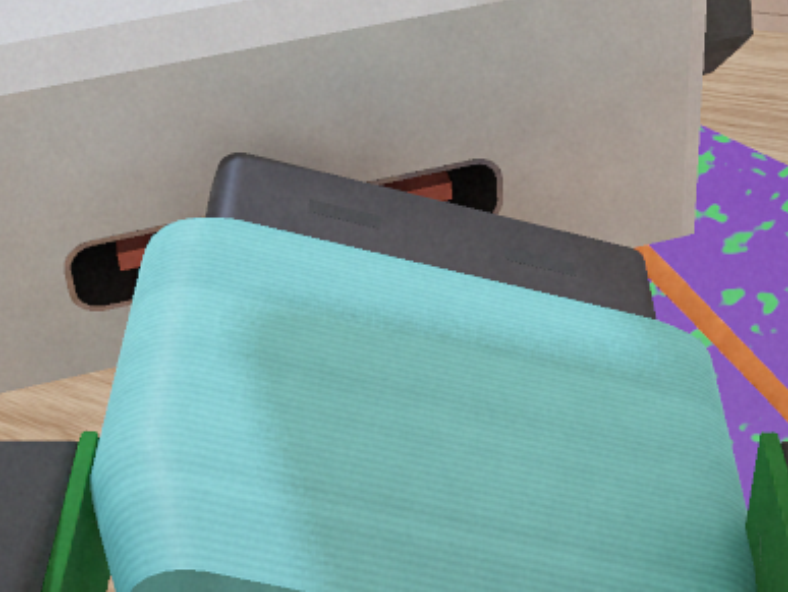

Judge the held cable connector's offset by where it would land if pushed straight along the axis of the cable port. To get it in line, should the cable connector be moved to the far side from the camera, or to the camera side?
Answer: To the far side from the camera, 1.0 mm.
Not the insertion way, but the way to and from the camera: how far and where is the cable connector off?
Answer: 1.0 mm too close to the camera
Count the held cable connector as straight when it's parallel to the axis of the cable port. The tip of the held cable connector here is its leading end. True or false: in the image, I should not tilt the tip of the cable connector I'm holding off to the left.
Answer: False
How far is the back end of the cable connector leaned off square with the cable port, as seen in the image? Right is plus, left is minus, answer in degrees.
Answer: -15°
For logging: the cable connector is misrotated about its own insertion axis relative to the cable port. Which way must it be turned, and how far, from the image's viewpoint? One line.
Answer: counterclockwise 20 degrees
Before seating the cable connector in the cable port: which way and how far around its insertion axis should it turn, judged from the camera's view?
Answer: counterclockwise 20°
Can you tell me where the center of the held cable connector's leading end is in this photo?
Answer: (430, 225)
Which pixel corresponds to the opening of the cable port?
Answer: (291, 233)
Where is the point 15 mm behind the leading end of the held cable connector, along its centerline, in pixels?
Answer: (433, 425)
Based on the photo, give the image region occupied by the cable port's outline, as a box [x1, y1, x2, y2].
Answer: [72, 166, 497, 304]
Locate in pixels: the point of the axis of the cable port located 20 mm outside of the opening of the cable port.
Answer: (357, 483)
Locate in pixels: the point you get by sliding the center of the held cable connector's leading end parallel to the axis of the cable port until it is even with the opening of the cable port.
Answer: (411, 178)
